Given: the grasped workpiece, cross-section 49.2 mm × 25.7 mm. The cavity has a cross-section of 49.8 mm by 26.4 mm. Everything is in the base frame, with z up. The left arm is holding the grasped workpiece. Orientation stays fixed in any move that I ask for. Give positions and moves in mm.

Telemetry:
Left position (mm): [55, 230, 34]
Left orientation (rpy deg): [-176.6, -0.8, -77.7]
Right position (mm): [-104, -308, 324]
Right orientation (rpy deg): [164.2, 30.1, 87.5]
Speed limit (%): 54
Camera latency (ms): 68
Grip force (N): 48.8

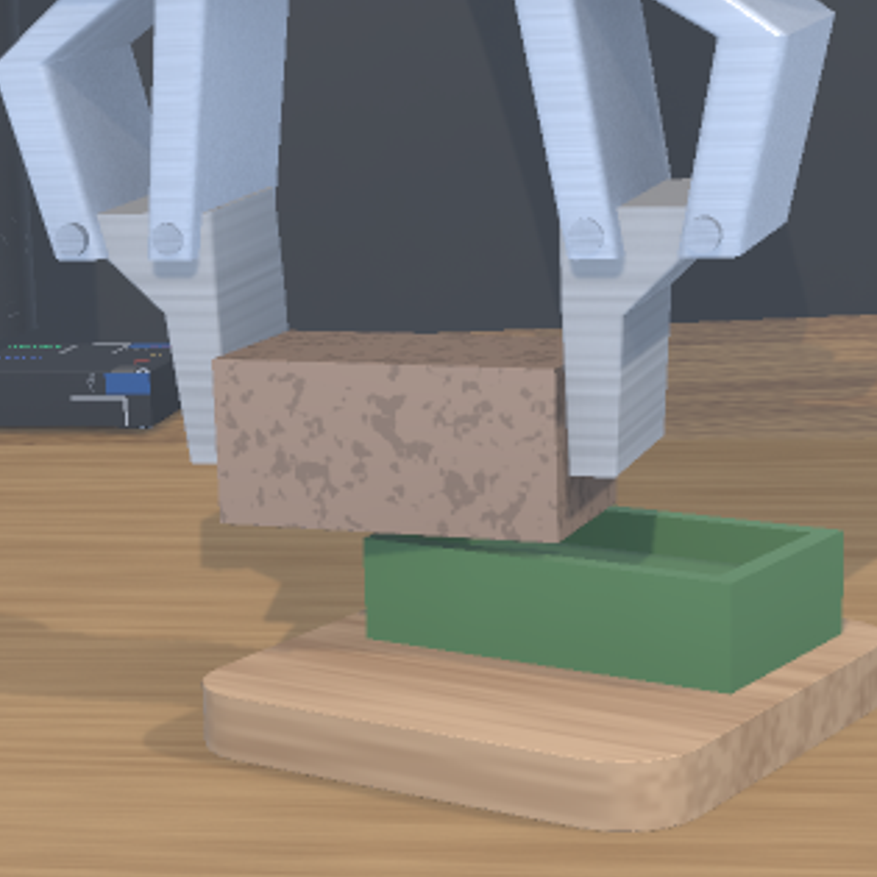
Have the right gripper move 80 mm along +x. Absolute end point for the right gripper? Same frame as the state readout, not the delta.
[-24, -308, 324]

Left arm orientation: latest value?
[-176.6, -0.8, -77.7]
